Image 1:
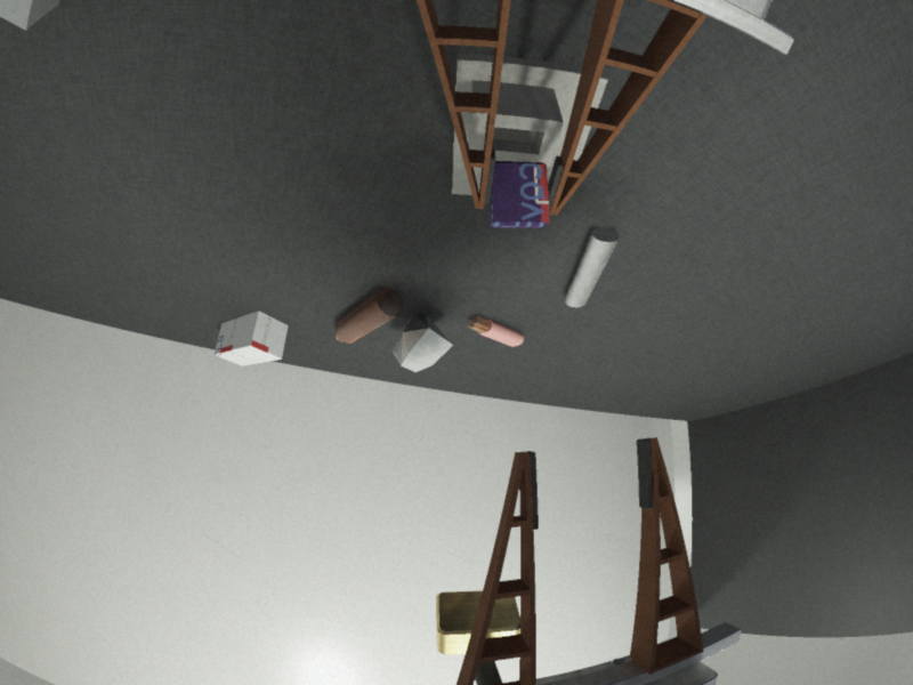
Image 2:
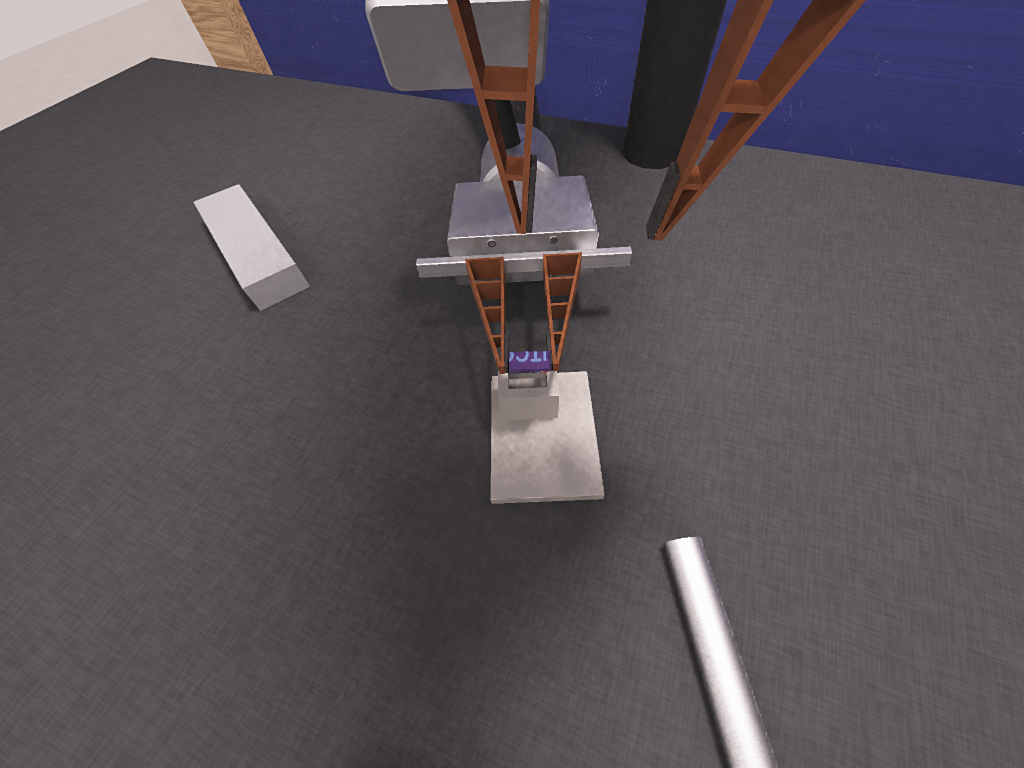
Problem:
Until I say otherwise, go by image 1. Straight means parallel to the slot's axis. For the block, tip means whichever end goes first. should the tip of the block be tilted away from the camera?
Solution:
yes
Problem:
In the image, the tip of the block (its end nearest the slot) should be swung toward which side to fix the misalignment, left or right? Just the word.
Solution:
left
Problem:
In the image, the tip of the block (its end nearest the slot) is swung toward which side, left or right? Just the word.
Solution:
right
